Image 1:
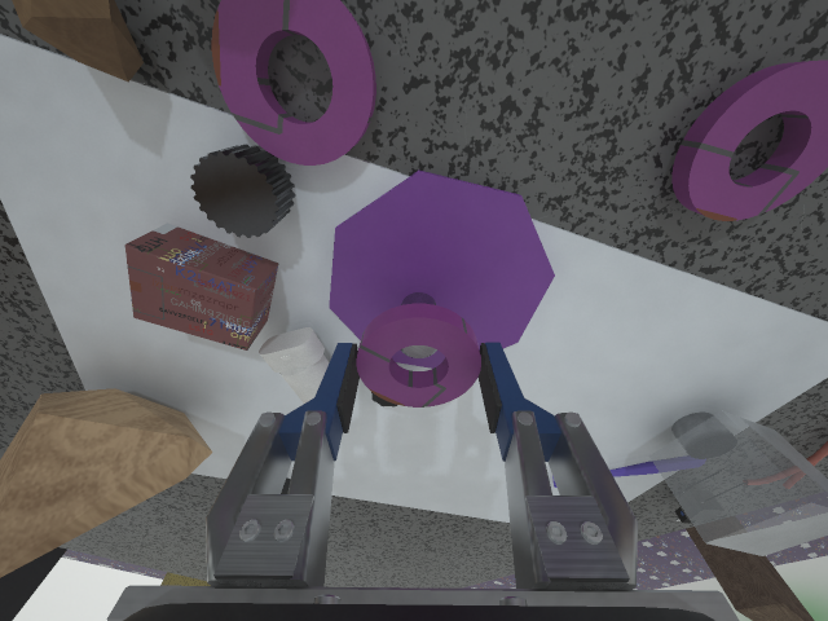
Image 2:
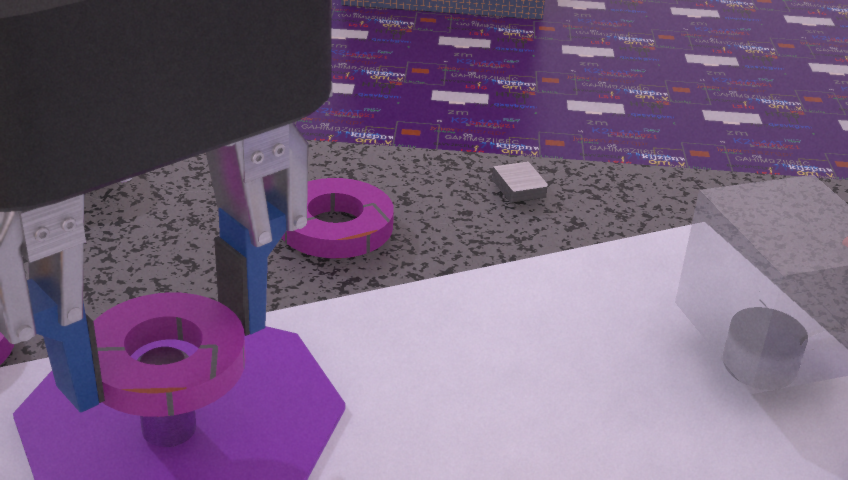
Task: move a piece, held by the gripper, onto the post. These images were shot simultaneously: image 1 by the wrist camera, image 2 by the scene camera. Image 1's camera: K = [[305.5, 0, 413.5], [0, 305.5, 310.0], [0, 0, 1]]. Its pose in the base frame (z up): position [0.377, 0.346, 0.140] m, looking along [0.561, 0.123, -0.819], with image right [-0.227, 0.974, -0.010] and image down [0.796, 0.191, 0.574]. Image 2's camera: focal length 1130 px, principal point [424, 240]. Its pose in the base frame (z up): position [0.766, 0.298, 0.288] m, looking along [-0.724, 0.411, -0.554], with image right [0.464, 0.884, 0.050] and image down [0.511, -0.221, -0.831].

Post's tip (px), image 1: [419, 346]
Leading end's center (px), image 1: [418, 351]
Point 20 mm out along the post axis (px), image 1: [419, 379]
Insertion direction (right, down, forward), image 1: [0.01, -0.57, 0.82]
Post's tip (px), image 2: [162, 360]
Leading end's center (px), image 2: [165, 363]
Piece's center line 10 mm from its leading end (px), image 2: [163, 340]
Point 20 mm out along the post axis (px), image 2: [157, 313]
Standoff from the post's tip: 0.6 mm
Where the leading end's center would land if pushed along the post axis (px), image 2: [166, 364]
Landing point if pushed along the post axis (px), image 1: [418, 350]
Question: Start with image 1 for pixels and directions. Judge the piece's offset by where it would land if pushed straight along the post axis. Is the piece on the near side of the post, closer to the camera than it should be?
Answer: No
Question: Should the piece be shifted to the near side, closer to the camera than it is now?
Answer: Yes
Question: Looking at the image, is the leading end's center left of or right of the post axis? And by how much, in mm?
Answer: Left, 0.2 mm
